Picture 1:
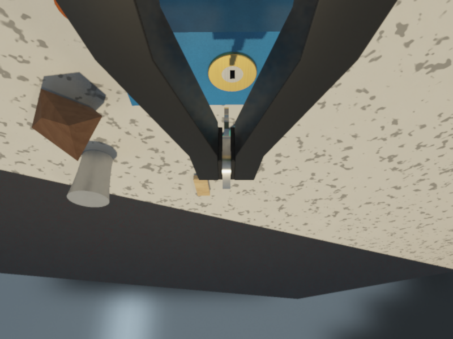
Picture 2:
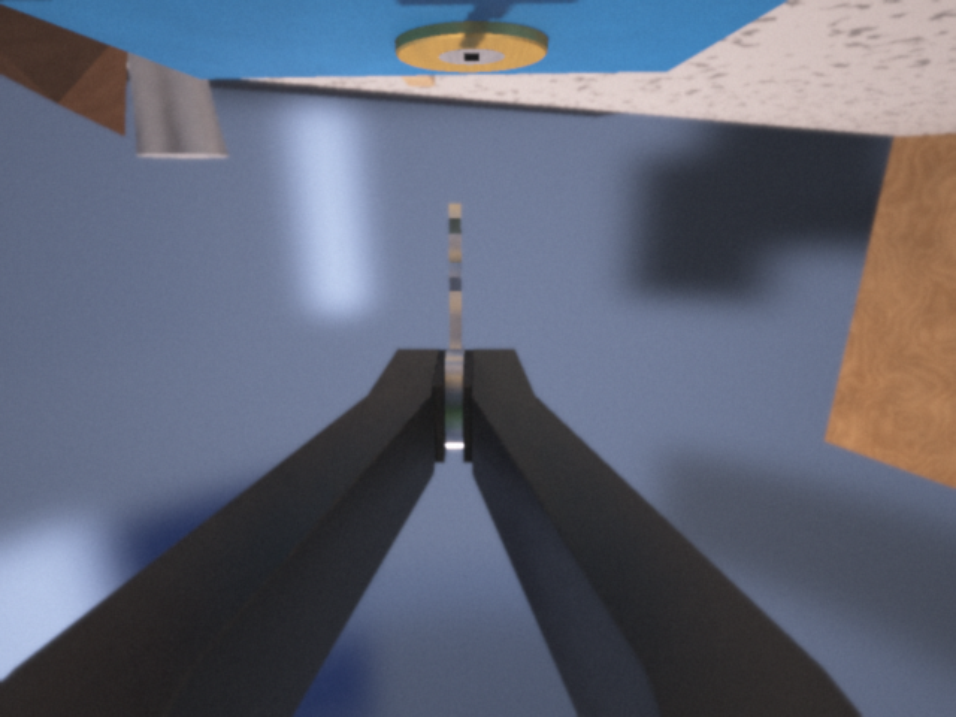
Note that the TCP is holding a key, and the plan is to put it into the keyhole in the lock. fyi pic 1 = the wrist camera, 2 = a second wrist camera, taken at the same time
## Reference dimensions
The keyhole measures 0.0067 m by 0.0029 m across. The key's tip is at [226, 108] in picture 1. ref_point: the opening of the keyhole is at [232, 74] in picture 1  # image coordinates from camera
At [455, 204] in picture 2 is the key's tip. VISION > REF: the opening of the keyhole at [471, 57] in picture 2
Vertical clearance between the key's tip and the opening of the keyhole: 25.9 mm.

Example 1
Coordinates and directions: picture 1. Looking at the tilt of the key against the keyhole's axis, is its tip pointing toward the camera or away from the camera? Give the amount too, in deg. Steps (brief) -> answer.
Tip at [226, 108]
30 mm back along its center line: [226, 149]
If it were straight, that would be at [227, 157]
The difference has a component of 7.0 px toward the camera
At about 1.16 px/mm, that's 7.0 / 1.16 = 6.0 mm
Its tail end leans asin(6.0 / 30) = 12° that way, so its tip points away from the camera
Answer: away, 12°
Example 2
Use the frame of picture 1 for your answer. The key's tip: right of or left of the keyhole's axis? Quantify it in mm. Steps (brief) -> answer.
Tip at [226, 108], keyhole at [232, 74]
Gap along the axis ≈ 25.9 mm
Pushed straight in, it lands at [225, 73]
Its miss has a component of 6.5 px left
Scale that way ≈ 1.77 px/mm
Offset = 6.5 / 1.77 = 3.7 mm
Answer: left, 3.7 mm
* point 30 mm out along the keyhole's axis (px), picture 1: [233, 115]
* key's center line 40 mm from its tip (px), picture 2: [456, 402]
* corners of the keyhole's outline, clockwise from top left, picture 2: [463, 52], [479, 52], [479, 61], [464, 61]
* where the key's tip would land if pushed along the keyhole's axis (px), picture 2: [451, 56]
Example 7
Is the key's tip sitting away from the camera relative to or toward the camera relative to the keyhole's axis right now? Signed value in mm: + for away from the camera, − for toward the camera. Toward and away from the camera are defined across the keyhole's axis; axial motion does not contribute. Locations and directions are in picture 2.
-0.9
